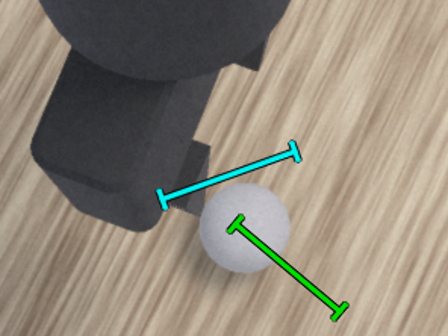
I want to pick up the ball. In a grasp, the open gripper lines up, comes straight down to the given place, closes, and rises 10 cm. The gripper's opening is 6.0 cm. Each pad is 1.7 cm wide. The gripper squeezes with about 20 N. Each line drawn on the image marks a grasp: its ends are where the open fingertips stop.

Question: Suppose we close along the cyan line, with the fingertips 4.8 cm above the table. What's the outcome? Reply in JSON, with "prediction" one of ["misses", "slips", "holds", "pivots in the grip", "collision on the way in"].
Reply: {"prediction": "misses"}
